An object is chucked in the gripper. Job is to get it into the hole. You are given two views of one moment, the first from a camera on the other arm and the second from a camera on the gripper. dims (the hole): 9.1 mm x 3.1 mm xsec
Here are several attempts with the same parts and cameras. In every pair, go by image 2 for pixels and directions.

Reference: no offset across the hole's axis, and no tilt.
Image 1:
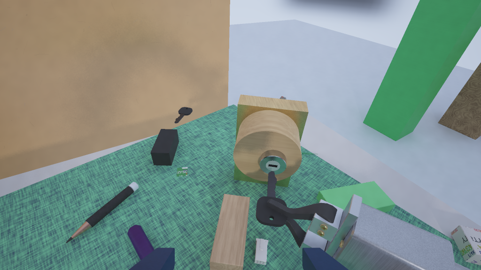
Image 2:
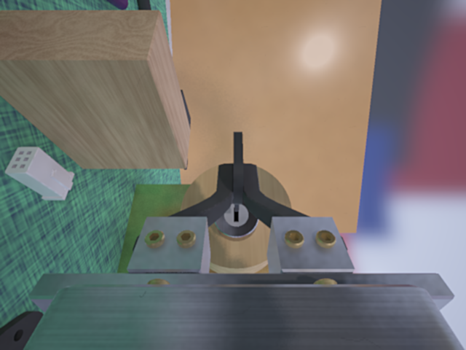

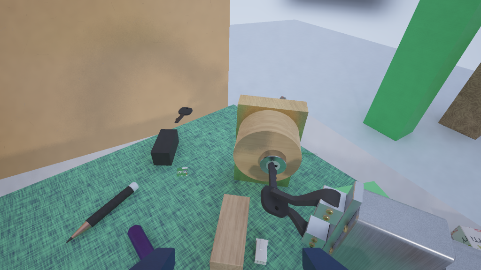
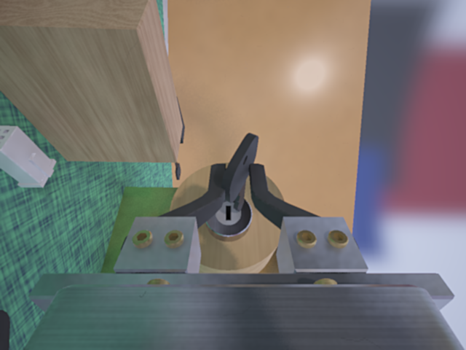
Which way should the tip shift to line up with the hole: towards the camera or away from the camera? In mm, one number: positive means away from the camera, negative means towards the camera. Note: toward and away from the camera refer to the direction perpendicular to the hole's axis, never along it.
-1.8
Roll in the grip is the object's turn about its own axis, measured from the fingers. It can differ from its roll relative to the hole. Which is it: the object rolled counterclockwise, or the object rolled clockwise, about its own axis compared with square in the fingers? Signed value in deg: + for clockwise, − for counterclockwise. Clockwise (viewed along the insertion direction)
27
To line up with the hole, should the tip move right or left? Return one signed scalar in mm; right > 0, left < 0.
-5.6
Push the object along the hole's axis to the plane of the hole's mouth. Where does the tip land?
[238, 210]
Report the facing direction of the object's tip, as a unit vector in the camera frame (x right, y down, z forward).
[0.00, 0.48, 0.88]
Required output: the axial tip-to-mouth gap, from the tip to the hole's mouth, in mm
2.0

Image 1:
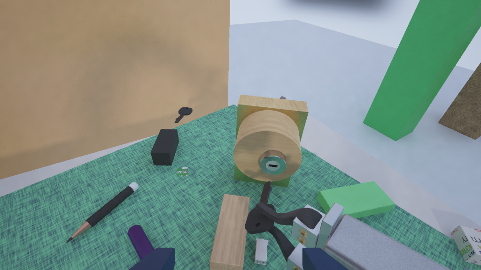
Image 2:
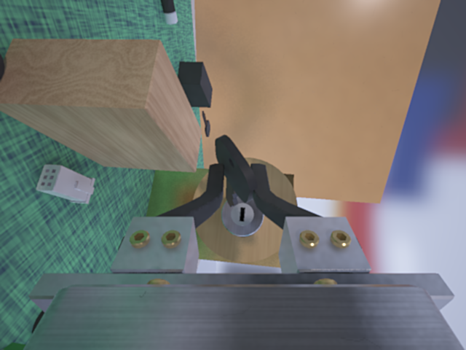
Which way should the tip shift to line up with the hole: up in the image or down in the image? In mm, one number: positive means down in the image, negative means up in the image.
3.1
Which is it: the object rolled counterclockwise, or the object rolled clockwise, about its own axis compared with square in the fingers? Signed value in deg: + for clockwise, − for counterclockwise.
-31
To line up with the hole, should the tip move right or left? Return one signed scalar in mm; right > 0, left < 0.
5.5
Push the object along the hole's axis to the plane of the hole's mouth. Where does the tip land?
[233, 209]
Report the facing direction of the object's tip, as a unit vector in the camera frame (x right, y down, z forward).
[-0.04, 0.41, 0.91]
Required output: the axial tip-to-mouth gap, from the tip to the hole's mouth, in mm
17.5

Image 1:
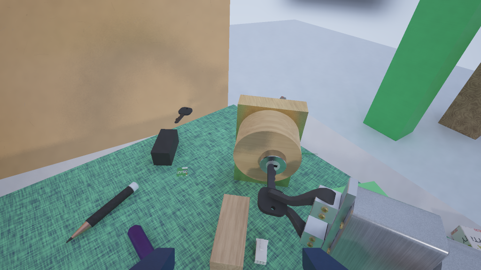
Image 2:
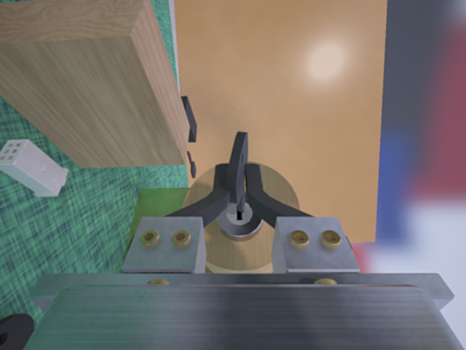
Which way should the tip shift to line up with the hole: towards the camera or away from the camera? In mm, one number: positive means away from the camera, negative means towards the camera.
-1.4
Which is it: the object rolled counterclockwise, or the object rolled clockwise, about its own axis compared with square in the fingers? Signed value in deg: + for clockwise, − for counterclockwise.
11
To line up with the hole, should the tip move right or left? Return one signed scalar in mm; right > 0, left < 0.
-1.6
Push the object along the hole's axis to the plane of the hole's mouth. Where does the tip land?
[242, 210]
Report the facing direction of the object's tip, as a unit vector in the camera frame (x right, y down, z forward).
[0.06, 0.49, 0.87]
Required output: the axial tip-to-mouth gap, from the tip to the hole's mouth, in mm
0.2
